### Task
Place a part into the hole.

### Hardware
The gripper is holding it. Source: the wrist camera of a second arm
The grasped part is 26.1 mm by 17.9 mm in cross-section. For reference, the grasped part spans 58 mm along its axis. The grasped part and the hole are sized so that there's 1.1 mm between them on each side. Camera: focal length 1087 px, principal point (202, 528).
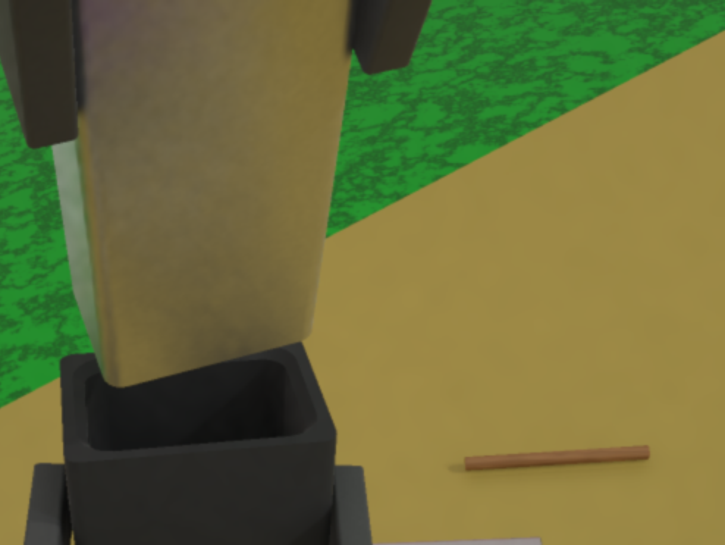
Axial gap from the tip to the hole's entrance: 14.6 mm
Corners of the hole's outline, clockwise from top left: (82, 364), (282, 348), (310, 428), (88, 446)
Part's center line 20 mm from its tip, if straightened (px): (186, 146)
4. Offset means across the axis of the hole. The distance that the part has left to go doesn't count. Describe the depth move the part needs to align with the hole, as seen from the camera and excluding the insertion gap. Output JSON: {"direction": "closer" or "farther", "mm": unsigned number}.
{"direction": "farther", "mm": 3.9}
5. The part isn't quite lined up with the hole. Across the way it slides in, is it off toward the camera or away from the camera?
toward
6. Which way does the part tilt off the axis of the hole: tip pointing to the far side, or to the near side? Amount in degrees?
Far side, 22 deg
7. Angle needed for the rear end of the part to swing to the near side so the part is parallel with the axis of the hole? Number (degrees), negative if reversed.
-22
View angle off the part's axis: 40 deg
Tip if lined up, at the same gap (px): (188, 295)
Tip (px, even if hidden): (191, 309)
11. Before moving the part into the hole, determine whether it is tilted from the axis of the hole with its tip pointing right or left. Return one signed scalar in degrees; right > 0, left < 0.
-1
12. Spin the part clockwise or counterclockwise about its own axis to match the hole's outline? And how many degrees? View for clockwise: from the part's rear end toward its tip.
Clockwise, 11 deg
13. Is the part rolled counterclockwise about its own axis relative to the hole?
Yes
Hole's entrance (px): (191, 394)
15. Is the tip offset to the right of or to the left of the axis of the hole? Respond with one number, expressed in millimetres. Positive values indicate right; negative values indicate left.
+0.3
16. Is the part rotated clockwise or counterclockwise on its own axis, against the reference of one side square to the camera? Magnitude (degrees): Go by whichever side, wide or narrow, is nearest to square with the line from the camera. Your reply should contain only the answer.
Counterclockwise, 17 deg
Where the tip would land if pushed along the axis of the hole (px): (194, 410)
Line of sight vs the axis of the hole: 58 deg
